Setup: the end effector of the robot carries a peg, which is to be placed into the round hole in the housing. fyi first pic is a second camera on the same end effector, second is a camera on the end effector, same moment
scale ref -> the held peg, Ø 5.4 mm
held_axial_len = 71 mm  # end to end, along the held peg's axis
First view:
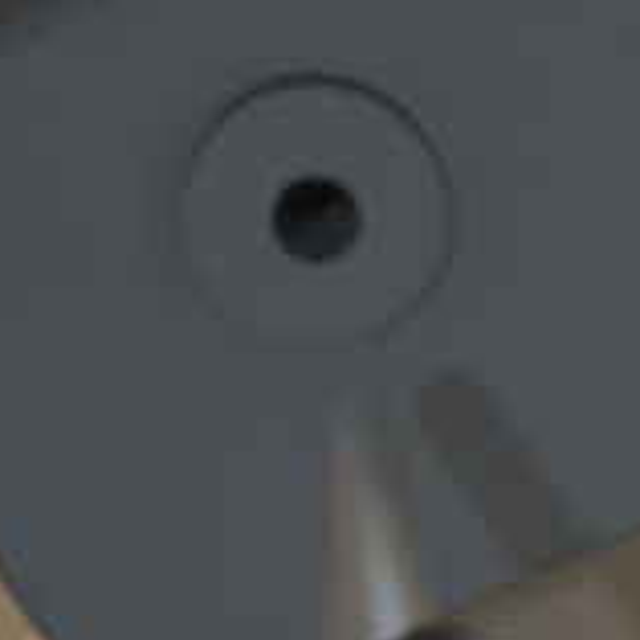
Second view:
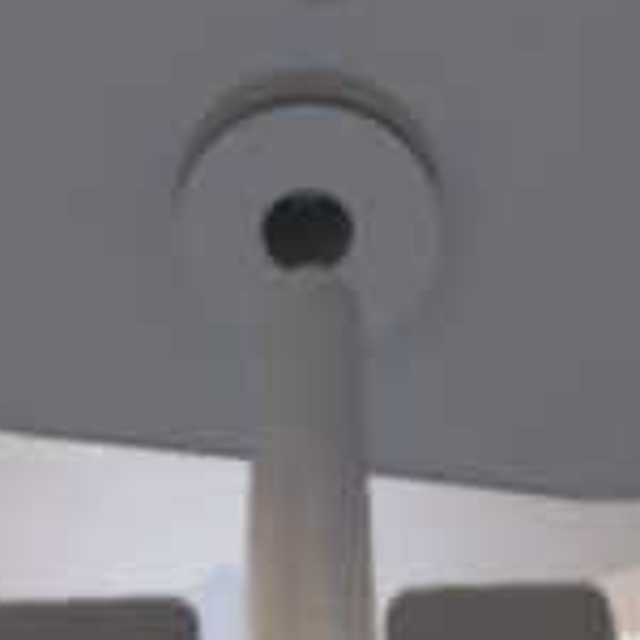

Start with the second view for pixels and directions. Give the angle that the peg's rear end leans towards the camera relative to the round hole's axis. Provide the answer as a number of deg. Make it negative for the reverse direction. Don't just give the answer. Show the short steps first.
If it were straight, the peg would be seen about 21° from end-on
It's seen about 20° from end-on
Its rear end leans 21 - 20 = 1° closer to the camera, so its leading end points farther from the camera
Answer: 1

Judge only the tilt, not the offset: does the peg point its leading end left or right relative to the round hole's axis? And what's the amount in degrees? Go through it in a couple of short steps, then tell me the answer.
Leading end at [310, 313]
30 mm back along its center line: [308, 554]
If it were straight, that would be at [326, 564]
The difference has a component of 17.2 px left
At about 23.6 px/mm, that's 17.2 / 23.6 = 0.7 mm
Its rear end leans asin(0.7 / 30) = 1° that way, so its leading end points right
Answer: right, 1°

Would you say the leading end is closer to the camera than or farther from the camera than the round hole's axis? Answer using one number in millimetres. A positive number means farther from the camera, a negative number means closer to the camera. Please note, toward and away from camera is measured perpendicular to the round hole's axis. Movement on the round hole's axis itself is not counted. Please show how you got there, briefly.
The second view: leading end at [310, 313], round hole at [307, 232]
The first view: leading end at [348, 381], round hole at [316, 220]
Let g be the gap along the axis, d the offset away from the second view's camera, and s the offset to the right in the second view
s ≈ -0.1 mm
In the second view it looks 4.4 mm out along the axis: 0.32 g + 0.95 d = 4.4
In the first view it looks 8.8 mm out along the axis: 0.35 g - 0.75 d + 0.56 s = 8.8
Solving: g = 20.5 mm, d = -2.3 mm
Answer: -2.3
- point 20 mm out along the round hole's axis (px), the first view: [321, 350]
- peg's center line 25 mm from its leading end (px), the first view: [378, 607]
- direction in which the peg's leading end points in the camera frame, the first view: [-0.11, -0.60, 0.79]
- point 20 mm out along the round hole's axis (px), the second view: [314, 348]
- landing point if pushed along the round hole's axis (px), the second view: [303, 198]
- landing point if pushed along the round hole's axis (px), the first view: [339, 246]
